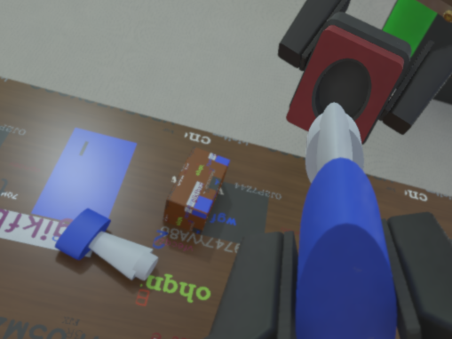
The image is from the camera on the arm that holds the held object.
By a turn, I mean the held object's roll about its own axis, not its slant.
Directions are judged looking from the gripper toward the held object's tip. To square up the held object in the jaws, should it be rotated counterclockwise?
yes
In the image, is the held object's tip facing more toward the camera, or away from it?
away
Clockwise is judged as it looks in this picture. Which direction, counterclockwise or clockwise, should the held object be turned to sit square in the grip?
counterclockwise
